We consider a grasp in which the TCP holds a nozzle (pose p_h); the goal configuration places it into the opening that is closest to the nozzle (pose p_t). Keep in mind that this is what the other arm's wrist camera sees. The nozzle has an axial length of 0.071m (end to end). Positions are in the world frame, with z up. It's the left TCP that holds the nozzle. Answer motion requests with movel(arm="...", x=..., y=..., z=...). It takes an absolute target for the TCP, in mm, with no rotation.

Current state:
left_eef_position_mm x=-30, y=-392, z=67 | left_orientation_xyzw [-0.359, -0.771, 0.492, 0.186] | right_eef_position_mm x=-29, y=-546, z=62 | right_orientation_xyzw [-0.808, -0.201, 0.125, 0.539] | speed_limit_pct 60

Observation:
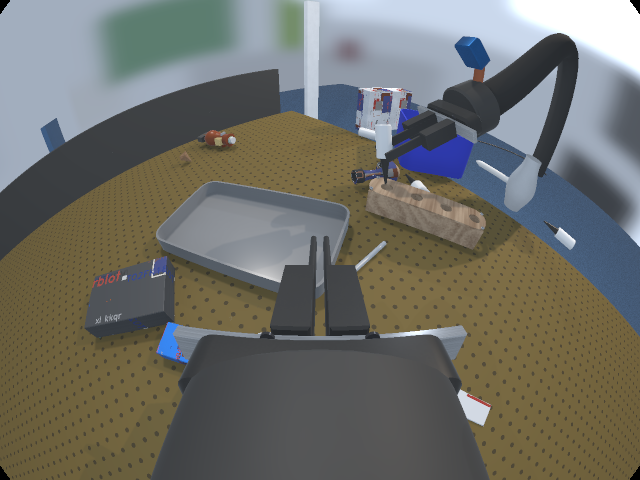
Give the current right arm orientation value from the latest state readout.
[-0.808, -0.201, 0.125, 0.539]
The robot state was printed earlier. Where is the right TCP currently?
x=-29, y=-546, z=62
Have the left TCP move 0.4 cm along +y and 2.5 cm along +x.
movel(arm="left", x=-5, y=-388, z=67)
